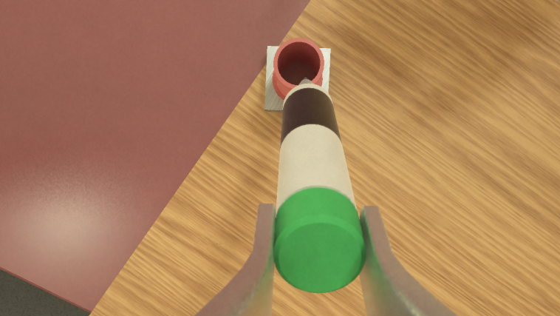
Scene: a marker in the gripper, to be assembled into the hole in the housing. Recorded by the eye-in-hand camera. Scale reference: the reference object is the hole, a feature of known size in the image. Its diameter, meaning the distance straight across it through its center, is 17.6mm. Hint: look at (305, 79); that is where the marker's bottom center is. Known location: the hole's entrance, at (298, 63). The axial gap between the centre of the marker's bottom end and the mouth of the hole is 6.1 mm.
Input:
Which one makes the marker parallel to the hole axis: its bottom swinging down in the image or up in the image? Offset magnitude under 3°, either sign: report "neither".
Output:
down

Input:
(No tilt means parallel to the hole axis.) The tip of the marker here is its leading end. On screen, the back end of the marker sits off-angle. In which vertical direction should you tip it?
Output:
Up

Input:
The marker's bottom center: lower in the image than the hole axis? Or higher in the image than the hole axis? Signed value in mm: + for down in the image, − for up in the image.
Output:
+7.3

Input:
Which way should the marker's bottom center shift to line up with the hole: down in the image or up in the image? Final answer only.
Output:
up

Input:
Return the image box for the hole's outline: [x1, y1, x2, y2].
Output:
[277, 41, 320, 85]

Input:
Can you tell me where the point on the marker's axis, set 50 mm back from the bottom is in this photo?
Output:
(308, 119)

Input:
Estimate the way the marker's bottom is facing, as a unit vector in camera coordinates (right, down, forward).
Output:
[0.04, -0.43, 0.90]

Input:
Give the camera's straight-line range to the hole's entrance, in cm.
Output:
21.9 cm

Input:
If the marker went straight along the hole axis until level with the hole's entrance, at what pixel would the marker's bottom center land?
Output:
(305, 81)

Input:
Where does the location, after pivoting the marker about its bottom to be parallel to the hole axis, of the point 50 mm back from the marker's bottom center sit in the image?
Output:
(310, 56)
